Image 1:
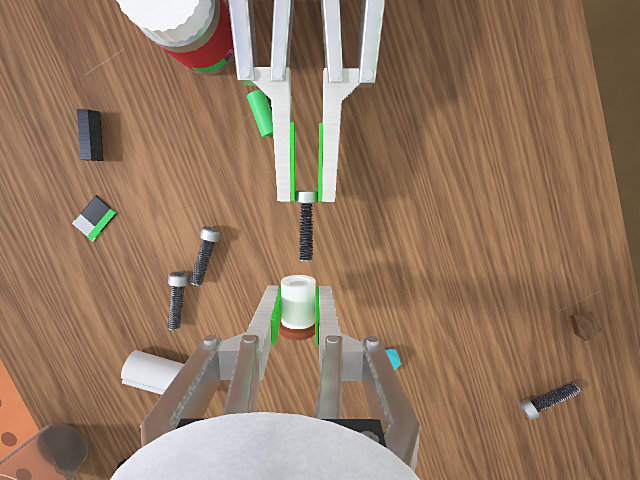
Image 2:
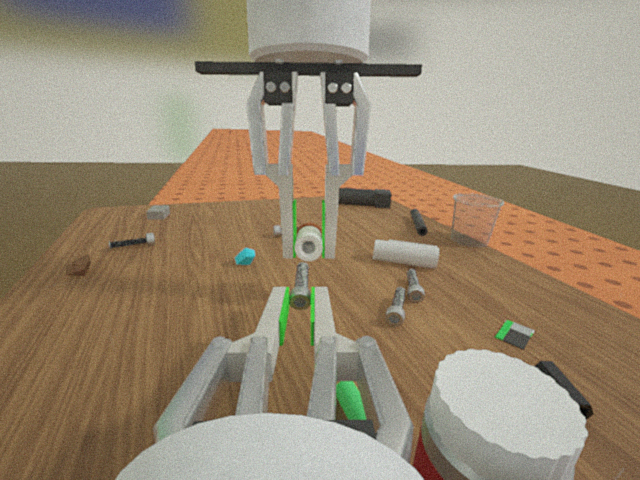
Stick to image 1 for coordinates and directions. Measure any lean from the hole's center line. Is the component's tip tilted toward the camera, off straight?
Yes.
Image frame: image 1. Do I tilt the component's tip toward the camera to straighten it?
No.
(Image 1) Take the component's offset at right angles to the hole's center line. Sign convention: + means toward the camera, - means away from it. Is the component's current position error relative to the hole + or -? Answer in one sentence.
The error is -.
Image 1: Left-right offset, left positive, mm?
-4.1 mm
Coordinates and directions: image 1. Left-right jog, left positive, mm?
4.1 mm
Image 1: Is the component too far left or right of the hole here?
right
